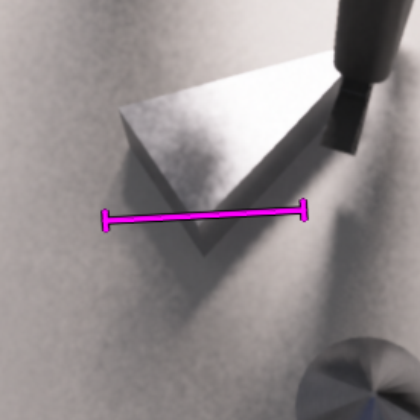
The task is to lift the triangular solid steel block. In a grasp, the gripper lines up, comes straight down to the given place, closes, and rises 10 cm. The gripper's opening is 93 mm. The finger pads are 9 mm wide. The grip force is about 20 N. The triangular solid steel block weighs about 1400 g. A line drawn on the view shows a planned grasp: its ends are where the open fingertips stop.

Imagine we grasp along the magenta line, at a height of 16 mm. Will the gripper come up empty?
Yes.
